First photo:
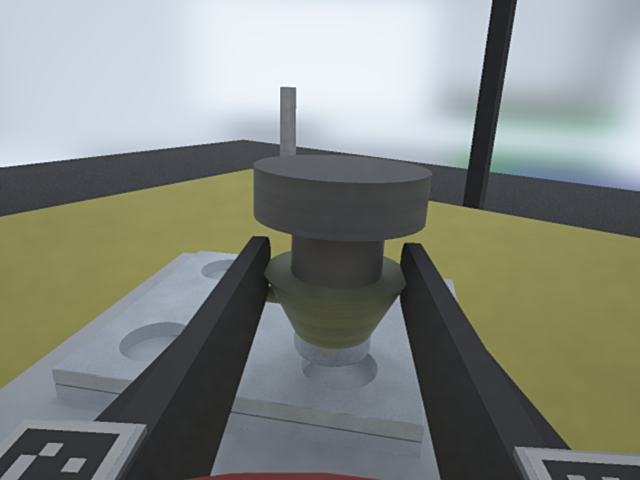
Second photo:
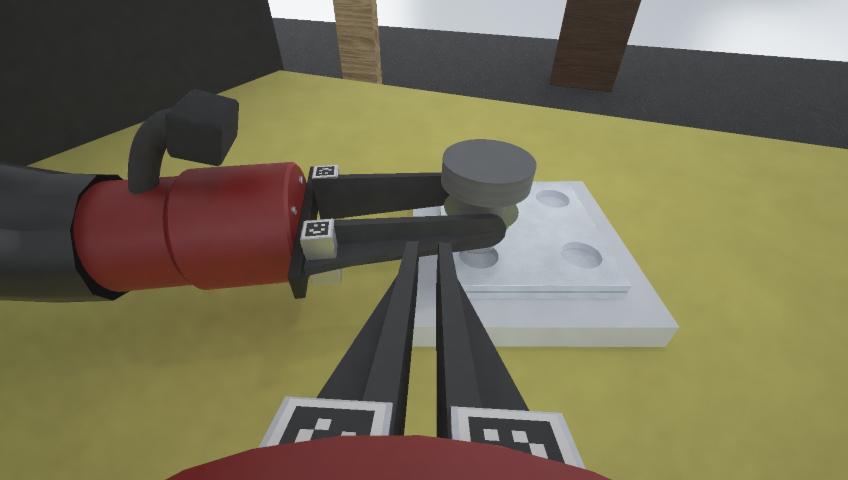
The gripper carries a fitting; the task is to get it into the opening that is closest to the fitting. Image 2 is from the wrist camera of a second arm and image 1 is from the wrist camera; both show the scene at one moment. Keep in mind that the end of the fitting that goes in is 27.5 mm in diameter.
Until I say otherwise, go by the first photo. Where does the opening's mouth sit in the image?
[339, 365]
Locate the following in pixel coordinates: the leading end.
[331, 345]
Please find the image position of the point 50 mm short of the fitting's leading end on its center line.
[339, 212]
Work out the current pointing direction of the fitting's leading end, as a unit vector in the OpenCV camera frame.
[-0.04, 0.95, 0.31]
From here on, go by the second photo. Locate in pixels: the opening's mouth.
[478, 254]
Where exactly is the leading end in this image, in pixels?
[475, 241]
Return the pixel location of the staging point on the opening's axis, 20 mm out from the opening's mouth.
[481, 233]
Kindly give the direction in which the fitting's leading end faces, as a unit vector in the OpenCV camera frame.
[-0.02, 0.76, 0.65]
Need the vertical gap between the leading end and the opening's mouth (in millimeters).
10.0 mm
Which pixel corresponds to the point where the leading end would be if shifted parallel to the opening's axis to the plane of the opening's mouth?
[474, 252]
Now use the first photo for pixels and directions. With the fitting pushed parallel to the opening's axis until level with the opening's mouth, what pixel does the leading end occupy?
[330, 368]
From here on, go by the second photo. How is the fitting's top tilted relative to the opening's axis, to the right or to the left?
right
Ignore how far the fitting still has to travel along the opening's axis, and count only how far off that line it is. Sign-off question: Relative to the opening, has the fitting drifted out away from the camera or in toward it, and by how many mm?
Out away from the camera, 2.2 mm
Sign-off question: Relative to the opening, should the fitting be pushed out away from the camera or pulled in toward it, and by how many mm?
In toward the camera, 2.2 mm
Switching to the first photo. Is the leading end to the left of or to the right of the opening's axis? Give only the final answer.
left
